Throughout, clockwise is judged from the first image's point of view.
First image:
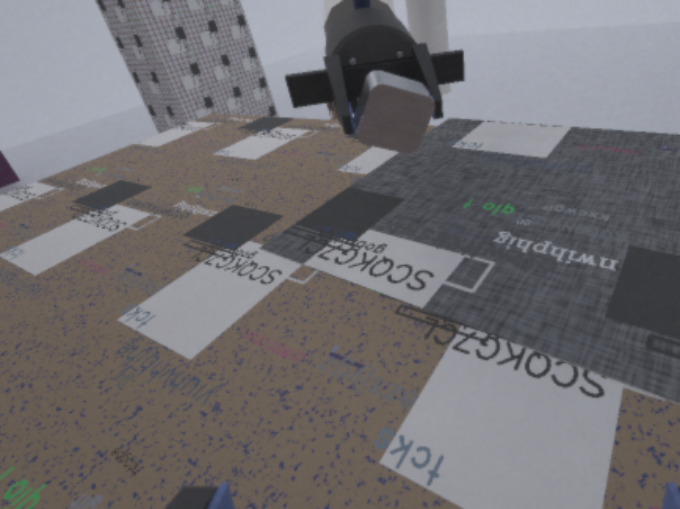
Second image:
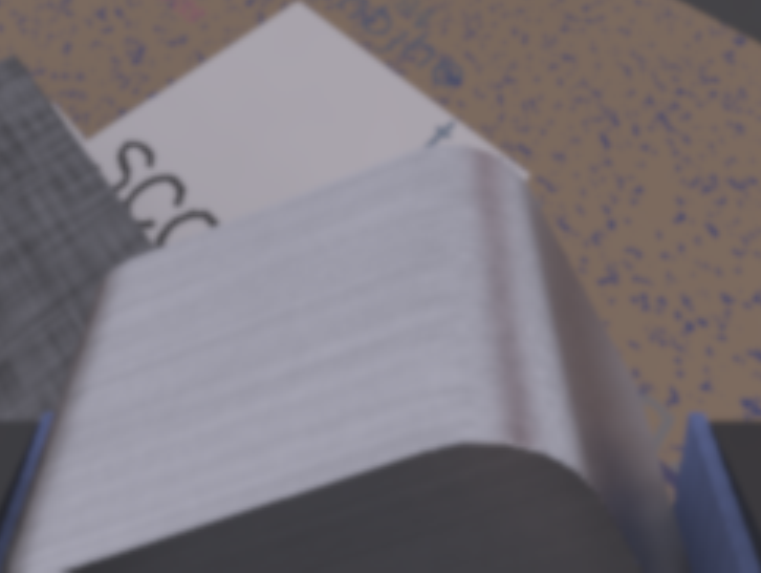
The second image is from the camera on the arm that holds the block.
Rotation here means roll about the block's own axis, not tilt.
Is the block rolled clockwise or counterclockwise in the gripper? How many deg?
Clockwise, 26 deg
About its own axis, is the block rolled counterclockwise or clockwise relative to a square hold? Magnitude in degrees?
Clockwise, 26 deg
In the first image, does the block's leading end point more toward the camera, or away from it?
Toward
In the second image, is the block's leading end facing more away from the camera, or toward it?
Away
